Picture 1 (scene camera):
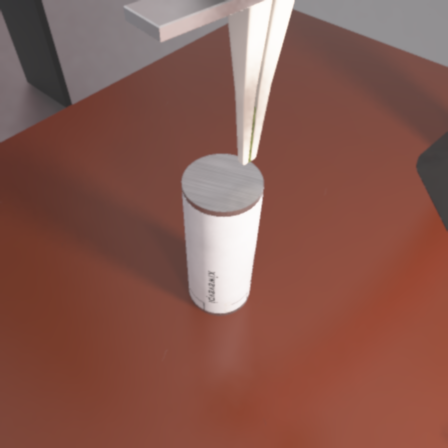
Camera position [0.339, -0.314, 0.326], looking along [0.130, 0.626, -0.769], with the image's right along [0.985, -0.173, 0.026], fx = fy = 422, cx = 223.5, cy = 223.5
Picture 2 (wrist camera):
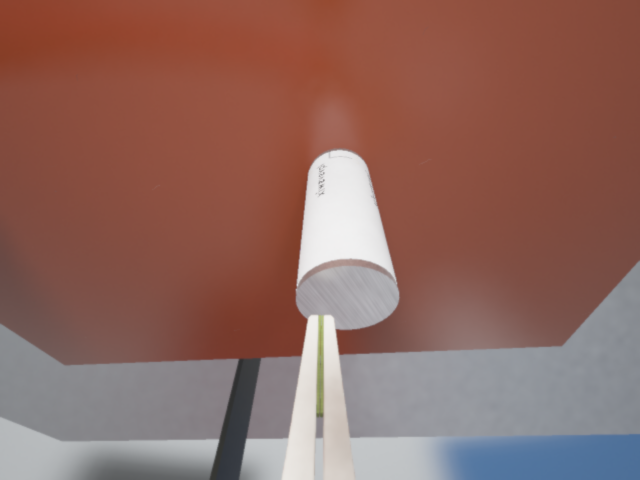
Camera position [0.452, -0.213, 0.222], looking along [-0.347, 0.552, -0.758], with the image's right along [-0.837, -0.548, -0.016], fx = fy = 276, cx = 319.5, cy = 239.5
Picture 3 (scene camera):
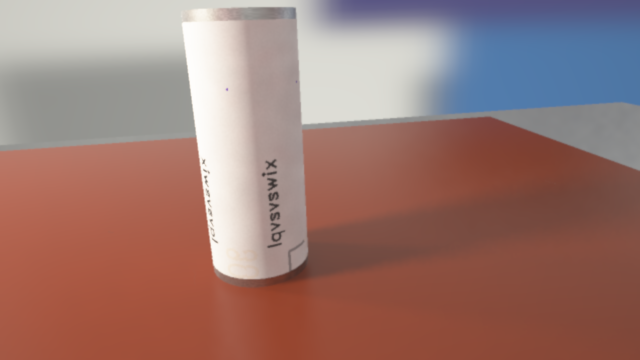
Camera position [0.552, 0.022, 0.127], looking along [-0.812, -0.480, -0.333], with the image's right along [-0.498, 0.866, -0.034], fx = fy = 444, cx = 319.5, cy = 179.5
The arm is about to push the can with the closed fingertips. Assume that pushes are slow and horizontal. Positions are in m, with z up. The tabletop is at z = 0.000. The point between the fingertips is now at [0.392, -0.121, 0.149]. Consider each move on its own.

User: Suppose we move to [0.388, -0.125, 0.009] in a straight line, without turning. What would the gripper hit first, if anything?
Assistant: The can

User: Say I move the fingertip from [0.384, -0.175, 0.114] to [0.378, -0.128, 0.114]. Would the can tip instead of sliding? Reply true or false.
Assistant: true
